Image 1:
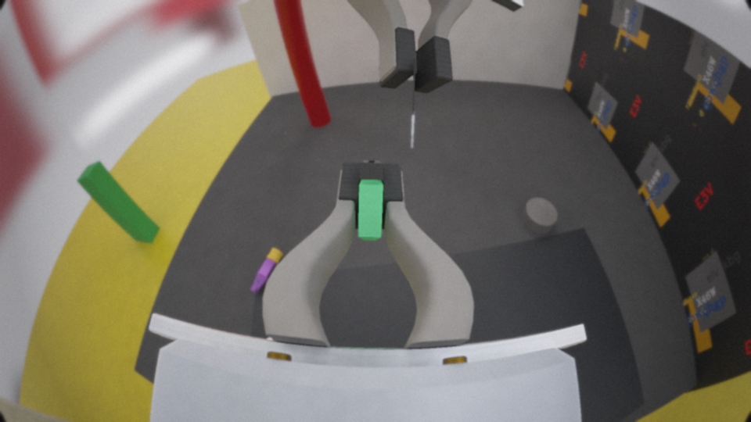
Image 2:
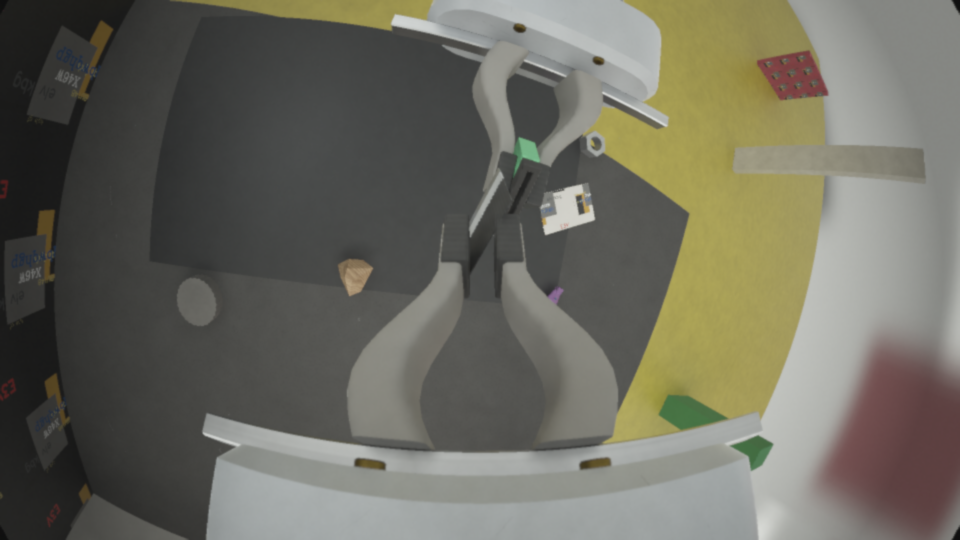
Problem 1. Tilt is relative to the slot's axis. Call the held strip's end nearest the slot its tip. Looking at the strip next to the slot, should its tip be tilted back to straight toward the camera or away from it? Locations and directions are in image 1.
Its tip should be tilted back toward the camera.
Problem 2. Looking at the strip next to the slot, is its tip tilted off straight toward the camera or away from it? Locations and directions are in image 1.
Its tip is tilted off away from the camera.
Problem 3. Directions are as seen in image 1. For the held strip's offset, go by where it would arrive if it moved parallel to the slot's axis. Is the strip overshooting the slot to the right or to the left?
right
